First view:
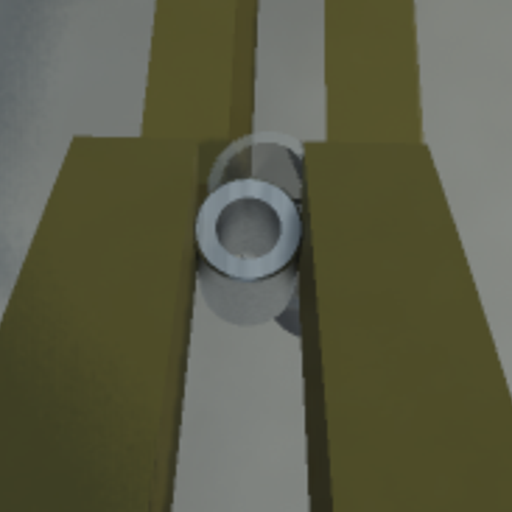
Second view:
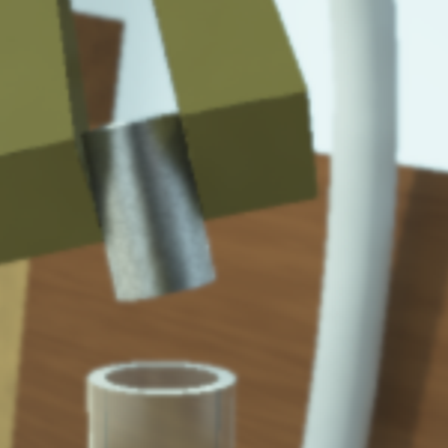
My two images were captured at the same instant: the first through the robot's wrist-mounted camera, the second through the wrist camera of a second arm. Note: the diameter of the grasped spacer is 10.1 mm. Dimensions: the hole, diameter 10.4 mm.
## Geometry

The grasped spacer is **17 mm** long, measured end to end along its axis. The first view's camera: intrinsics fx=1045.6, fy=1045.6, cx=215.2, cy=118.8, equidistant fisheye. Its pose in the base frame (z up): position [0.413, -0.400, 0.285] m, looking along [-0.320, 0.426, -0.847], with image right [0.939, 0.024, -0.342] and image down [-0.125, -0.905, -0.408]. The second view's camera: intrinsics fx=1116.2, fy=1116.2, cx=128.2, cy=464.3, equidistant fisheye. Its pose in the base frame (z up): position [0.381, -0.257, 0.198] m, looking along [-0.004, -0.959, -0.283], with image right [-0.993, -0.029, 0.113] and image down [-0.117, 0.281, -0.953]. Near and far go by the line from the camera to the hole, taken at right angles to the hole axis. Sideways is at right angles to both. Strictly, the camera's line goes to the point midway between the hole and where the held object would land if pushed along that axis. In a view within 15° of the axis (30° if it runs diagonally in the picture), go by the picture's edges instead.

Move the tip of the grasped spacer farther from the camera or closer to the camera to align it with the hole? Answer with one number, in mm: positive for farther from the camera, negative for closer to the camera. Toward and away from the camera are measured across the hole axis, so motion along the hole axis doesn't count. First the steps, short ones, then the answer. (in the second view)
The second view: tip at (166, 288), hole at (161, 377)
The first view: tip at (247, 280), hole at (263, 183)
Let g be the gap along the axis, d the offset away from the second view's camera, and s the offset to the right in the second view
s ≈ 0.4 mm
In the second view it looks 9.0 mm out along the axis: 0.98 g + 0.22 d = 9.0
In the first view it looks -8.4 mm out along the axis: 0.42 g - 0.82 d + 0.39 s = -8.4
Solving: g = 6.1 mm, d = 13.6 mm
=> -13.6
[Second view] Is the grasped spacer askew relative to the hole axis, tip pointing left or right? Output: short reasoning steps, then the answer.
Tip at (166, 288)
10 mm back along its center line: (145, 191)
If it were straight, that would be at (166, 189)
The difference has a component of 21.3 px left
At about 10.06 px/mm, that's 21.3 / 10.06 = 2.1 mm
Its rear end leans asin(2.1 / 10) = 12° that way, so its tip points right
=> Right
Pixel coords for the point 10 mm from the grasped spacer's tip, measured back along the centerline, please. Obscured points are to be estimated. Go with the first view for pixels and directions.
(247, 251)
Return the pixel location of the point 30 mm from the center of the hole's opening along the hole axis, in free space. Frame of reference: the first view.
(200, 59)
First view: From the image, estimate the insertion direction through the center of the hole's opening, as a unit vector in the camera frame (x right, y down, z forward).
[0.23, 0.43, 0.87]
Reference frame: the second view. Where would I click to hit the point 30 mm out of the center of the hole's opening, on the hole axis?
(162, 40)
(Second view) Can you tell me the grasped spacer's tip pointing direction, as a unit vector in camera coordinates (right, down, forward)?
[0.21, 0.94, 0.26]
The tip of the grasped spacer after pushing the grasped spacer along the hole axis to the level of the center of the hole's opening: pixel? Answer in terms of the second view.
(165, 348)
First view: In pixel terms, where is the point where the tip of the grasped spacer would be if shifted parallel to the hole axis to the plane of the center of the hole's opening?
(258, 296)
